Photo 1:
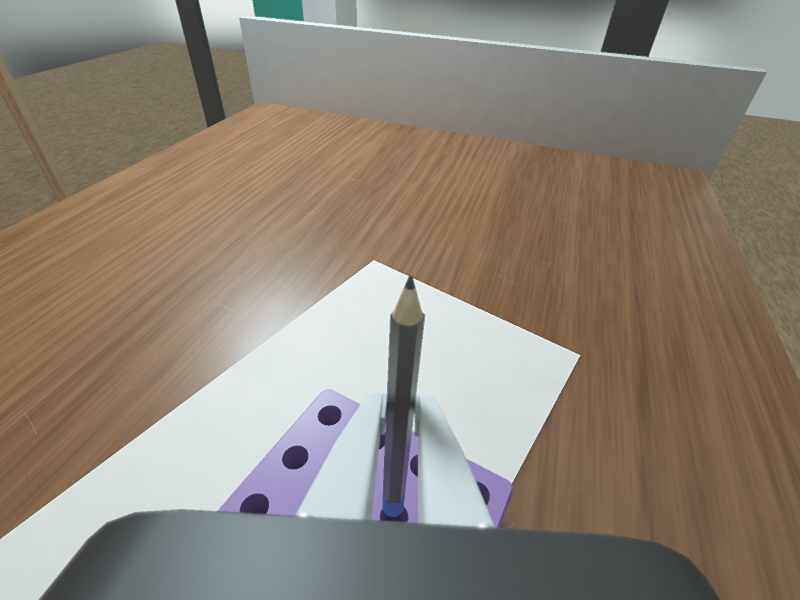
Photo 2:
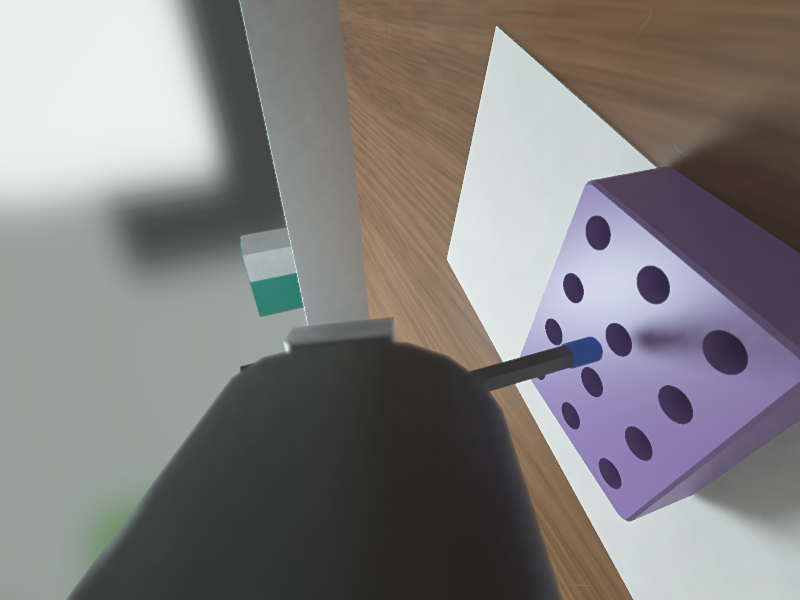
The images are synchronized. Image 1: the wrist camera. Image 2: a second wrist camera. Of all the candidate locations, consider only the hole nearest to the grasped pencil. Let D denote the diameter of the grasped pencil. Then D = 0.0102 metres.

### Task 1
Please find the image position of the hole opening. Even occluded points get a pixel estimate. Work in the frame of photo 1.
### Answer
(394, 516)

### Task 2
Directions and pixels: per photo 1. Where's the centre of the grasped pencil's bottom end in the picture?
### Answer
(392, 506)

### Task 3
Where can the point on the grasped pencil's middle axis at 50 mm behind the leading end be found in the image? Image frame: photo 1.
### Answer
(397, 451)

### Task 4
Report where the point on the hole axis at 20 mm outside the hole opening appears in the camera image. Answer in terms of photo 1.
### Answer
(395, 498)

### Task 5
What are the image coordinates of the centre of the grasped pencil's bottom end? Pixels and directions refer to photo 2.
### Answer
(595, 348)

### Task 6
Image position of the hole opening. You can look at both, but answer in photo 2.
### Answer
(618, 339)

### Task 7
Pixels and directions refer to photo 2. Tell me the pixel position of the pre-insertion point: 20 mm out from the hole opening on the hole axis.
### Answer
(576, 352)

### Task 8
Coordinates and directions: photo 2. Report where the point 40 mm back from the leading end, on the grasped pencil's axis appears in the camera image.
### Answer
(506, 373)

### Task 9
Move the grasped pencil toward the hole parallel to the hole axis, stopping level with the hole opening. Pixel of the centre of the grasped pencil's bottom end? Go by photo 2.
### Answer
(617, 341)

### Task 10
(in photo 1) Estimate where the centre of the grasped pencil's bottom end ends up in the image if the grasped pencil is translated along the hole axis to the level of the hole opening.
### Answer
(392, 516)

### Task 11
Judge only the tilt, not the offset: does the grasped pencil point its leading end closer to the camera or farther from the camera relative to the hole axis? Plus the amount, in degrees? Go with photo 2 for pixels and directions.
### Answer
0 degrees

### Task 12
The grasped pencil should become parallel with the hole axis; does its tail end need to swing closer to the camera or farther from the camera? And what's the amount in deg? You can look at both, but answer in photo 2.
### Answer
0 degrees

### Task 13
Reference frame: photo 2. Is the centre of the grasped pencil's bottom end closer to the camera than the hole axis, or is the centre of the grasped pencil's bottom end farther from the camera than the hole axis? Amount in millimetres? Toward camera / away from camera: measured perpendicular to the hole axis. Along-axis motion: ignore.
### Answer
farther, 0.5 mm

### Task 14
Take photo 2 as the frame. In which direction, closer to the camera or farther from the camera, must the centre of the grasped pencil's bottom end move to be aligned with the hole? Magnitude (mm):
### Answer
closer, 0.5 mm
